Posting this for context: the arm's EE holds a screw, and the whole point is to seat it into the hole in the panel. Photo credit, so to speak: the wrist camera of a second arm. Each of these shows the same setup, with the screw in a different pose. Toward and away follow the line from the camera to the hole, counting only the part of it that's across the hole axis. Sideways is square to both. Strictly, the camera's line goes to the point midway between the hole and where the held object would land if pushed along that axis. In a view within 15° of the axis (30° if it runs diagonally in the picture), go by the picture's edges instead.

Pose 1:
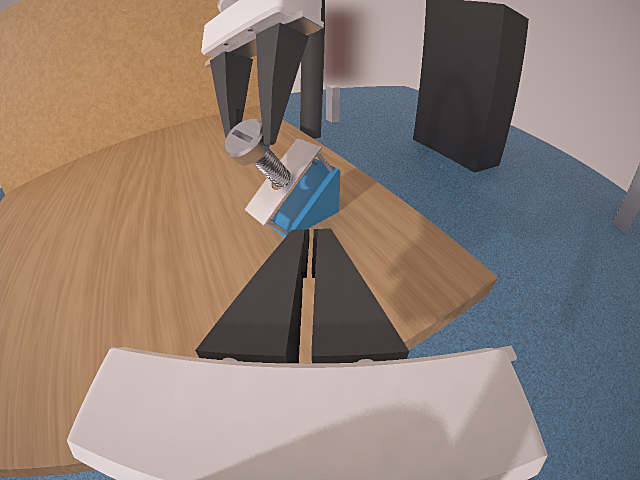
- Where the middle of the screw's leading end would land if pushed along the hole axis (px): [283, 180]
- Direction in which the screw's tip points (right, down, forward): [0.34, 0.31, 0.89]

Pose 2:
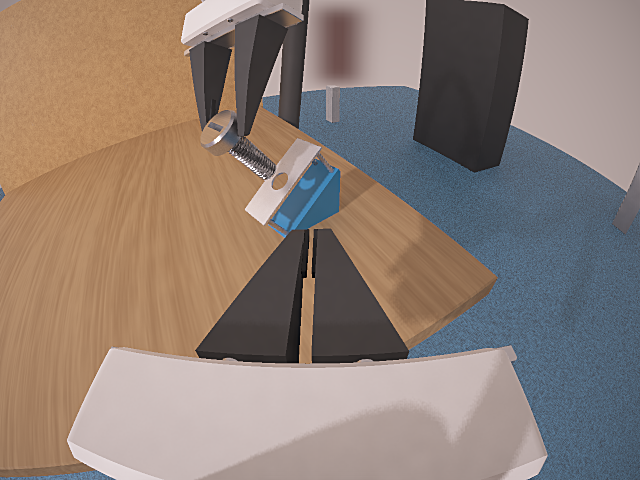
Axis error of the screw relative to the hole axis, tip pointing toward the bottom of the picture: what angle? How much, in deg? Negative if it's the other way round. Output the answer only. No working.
0
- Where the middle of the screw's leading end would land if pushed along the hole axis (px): [279, 181]
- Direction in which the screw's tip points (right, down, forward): [0.46, 0.34, 0.82]
